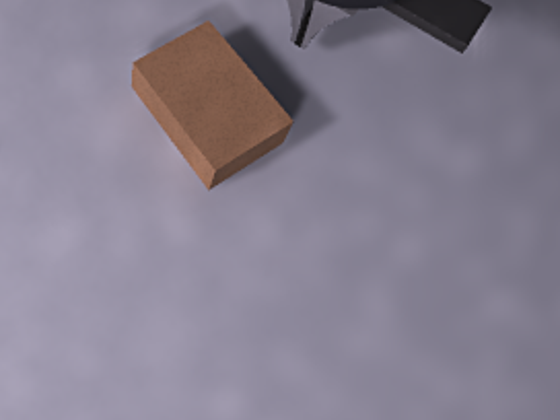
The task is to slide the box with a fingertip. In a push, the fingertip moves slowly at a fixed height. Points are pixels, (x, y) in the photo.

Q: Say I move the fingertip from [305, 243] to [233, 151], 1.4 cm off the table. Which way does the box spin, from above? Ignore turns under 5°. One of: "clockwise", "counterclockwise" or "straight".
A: straight
